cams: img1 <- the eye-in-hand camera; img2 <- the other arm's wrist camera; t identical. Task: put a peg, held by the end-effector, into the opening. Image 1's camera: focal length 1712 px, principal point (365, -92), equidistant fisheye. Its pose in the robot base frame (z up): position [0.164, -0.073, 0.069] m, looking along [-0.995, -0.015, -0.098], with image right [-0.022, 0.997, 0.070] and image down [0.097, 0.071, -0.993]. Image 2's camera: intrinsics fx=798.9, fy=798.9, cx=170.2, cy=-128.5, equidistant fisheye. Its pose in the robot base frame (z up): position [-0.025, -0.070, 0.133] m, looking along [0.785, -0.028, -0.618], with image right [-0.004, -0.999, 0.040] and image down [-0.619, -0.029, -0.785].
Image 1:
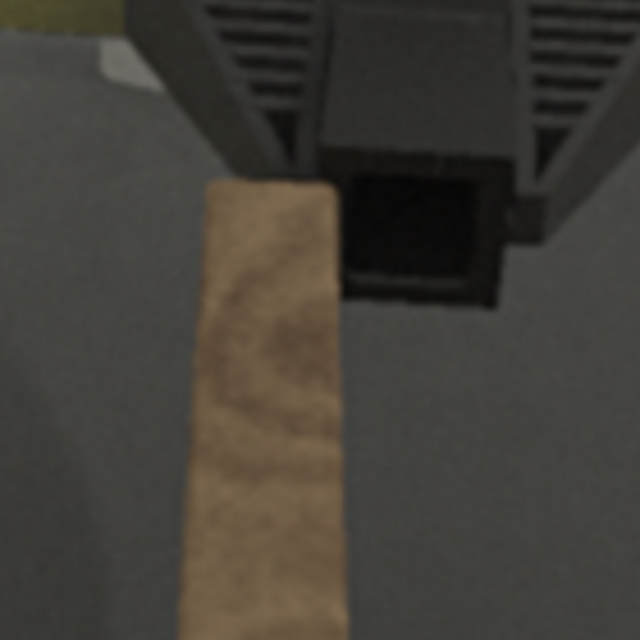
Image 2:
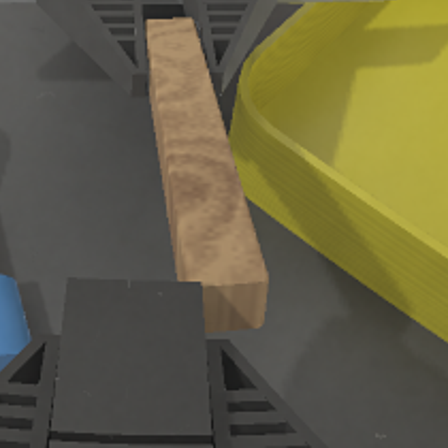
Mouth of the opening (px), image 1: (411, 230)
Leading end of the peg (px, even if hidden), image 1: (268, 226)
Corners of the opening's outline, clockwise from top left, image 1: (350, 173), (481, 181), (470, 284), (344, 276)
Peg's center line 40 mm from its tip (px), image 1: (261, 576)
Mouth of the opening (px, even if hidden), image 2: (133, 321)
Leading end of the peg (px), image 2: (227, 308)
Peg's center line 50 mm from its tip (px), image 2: (186, 121)
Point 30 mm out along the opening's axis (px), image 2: (137, 184)
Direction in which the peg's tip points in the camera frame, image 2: [0.10, 0.26, -0.96]
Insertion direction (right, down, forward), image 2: [0.02, 0.31, -0.95]
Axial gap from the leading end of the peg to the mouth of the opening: 1.9 mm
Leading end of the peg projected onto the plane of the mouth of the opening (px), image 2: (228, 318)
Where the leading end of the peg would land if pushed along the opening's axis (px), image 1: (270, 214)
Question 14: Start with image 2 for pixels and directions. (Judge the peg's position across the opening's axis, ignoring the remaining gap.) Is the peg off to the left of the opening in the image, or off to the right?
It's off to the right.
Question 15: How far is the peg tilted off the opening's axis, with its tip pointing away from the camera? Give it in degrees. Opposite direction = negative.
-3
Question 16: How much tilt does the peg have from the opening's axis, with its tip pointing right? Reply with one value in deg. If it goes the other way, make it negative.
+5
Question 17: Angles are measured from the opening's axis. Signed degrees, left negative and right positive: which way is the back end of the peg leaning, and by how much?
-5°
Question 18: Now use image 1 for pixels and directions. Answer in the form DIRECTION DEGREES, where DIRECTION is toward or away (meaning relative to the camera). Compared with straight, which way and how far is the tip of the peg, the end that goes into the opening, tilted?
toward 3
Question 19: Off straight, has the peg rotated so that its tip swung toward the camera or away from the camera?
Toward the camera
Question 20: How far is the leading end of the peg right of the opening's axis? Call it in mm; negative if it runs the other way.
-12.9
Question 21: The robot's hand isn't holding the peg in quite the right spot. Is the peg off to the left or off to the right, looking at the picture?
It's off to the left.
